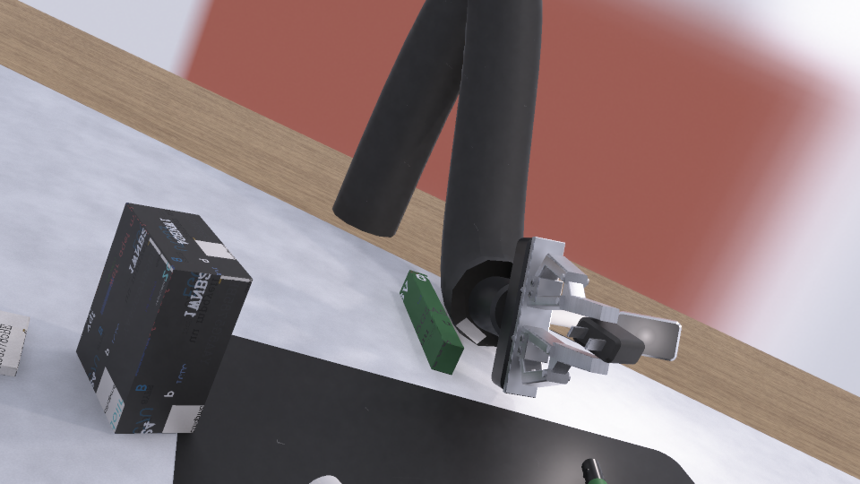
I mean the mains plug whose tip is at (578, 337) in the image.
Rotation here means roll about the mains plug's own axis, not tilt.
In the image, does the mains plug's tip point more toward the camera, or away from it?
toward
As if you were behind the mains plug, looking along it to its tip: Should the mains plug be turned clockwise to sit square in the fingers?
yes
